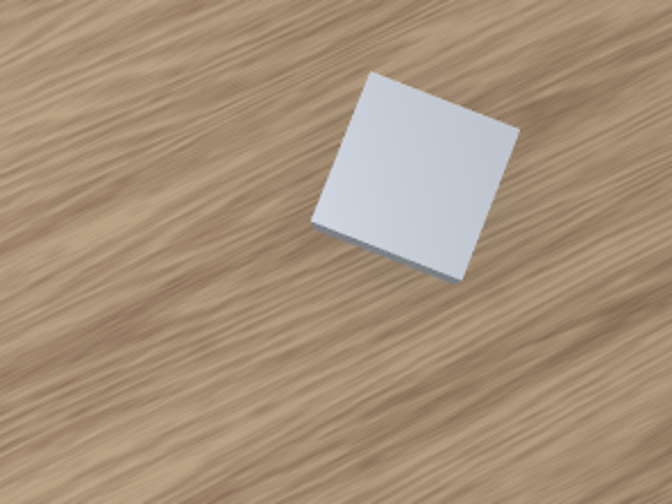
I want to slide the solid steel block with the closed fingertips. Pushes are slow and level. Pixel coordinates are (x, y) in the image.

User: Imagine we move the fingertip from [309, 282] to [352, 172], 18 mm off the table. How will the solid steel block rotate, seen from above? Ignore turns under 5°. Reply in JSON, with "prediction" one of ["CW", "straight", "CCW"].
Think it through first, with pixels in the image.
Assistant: In the image, it goes mostly up.
The center of mass is at [413, 180].
The push's line passes left of the center of mass.
Pushing up, left of the center of mass, turns it clockwise.
Answer: {"prediction": "CW"}
